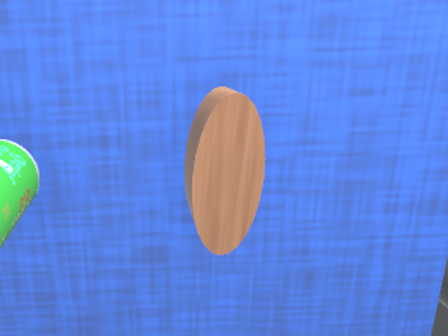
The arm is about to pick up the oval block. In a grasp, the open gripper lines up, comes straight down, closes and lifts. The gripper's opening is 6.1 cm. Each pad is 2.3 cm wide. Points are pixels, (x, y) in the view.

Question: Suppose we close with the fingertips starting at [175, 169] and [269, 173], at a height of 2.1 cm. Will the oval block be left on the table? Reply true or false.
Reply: false
